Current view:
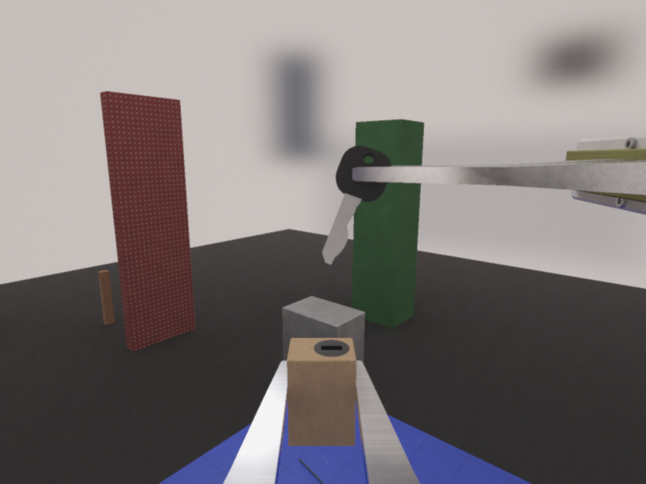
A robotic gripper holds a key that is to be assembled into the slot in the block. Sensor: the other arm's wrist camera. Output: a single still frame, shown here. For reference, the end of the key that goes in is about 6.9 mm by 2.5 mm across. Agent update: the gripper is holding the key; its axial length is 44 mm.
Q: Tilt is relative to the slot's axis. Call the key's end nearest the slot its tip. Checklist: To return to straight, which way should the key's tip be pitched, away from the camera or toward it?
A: The tip should be pitched 16° away from the camera.
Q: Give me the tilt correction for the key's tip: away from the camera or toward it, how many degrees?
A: Away from the camera, 16°
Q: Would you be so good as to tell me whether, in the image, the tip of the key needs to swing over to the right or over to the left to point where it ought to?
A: It needs to swing 21° over to the right.
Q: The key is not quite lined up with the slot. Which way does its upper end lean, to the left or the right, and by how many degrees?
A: To the right, 21°
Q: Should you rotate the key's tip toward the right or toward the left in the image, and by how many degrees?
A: Toward the right, 21°
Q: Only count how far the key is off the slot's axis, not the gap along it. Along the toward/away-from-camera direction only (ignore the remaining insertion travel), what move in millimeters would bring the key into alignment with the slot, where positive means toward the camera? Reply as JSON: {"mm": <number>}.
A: {"mm": 6.0}
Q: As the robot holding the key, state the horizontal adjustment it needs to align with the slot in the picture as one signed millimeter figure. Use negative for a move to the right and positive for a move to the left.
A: -1.3 mm
